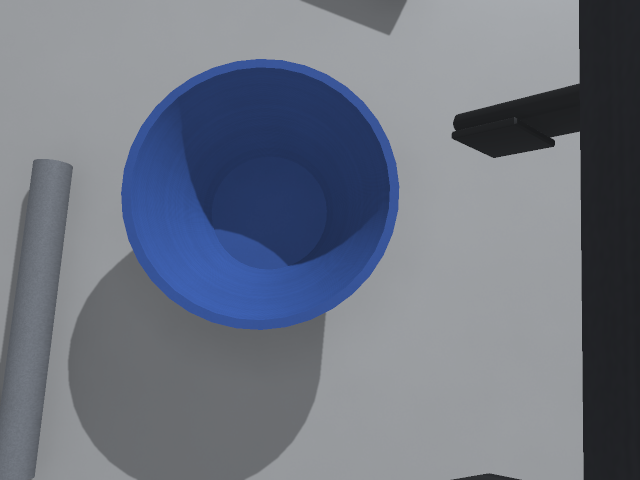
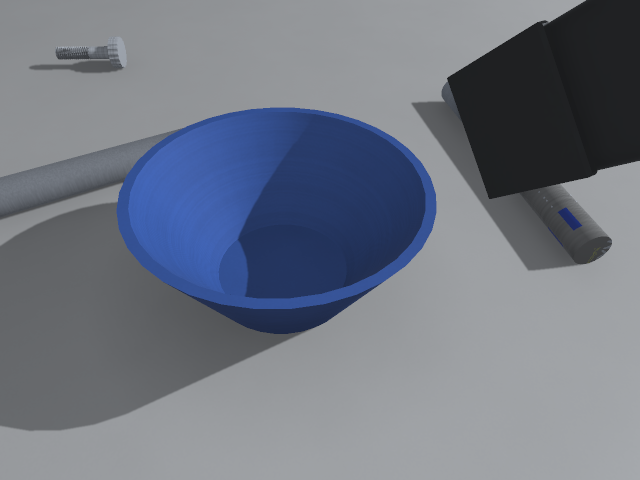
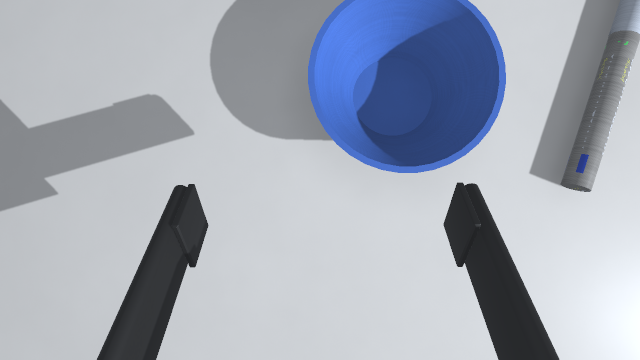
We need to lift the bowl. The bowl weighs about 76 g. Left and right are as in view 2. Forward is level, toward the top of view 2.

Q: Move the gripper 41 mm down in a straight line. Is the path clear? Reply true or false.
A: true
